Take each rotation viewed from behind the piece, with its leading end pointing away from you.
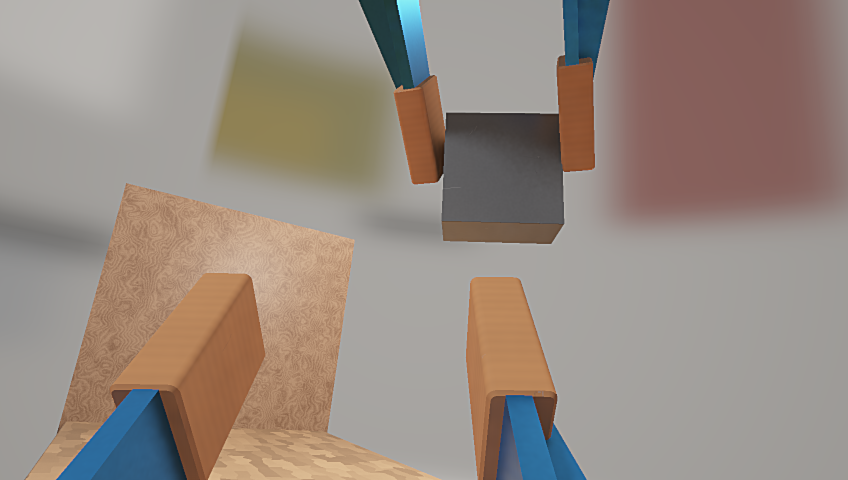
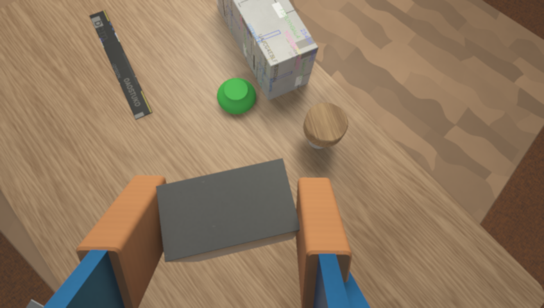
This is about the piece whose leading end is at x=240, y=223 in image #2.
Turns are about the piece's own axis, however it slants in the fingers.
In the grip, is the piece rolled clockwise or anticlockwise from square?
Anticlockwise
